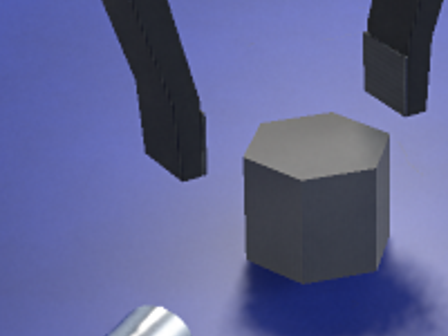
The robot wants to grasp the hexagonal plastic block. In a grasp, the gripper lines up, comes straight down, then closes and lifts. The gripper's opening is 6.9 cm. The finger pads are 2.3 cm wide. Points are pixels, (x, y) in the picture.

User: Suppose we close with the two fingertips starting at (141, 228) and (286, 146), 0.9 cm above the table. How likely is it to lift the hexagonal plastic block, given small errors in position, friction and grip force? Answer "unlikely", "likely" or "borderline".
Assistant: unlikely
